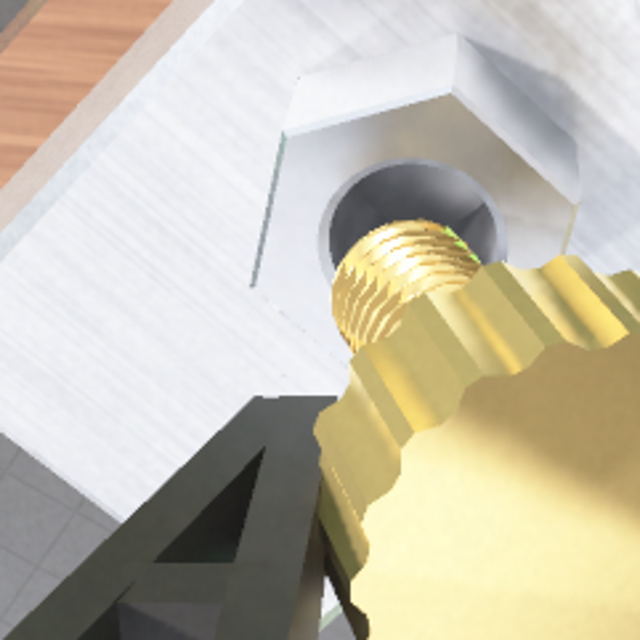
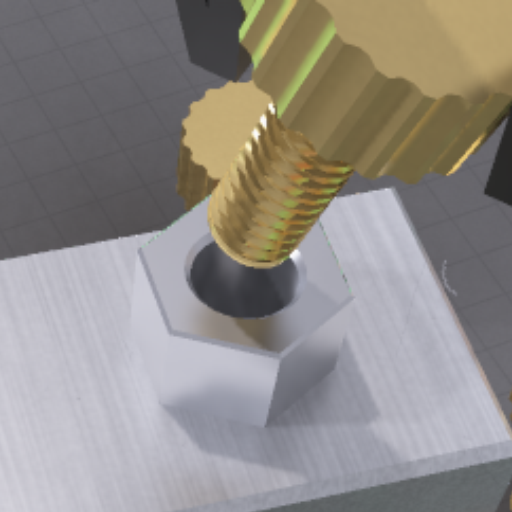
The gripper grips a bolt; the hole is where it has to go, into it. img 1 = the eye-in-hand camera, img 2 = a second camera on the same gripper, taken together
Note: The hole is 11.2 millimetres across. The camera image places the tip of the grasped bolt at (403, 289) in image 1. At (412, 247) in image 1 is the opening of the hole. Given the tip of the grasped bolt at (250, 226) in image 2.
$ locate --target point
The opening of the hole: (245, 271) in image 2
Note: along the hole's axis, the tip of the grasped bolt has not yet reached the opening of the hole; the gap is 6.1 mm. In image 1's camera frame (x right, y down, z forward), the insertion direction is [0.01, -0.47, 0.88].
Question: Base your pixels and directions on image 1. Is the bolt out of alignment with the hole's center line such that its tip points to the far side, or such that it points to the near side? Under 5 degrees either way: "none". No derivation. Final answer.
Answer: none

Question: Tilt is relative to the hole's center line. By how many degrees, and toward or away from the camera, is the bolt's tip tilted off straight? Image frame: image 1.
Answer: 3.1 degrees, away from the camera.

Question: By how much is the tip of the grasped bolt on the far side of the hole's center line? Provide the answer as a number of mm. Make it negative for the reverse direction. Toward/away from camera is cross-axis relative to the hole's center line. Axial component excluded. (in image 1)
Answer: 0.3

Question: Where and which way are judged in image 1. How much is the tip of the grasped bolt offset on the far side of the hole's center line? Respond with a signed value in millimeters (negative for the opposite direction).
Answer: 0.3

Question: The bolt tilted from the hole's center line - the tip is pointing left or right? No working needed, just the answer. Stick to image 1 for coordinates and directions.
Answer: left

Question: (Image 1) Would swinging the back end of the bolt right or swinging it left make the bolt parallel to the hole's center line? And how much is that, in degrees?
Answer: 18.6 degrees left
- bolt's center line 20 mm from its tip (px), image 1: (502, 433)
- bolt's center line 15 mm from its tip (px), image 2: (321, 125)
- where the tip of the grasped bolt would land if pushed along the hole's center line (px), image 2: (242, 272)
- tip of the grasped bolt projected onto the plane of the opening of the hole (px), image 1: (408, 250)

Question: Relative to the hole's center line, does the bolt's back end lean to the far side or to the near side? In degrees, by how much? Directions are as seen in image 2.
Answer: 6.3 degrees to the near side
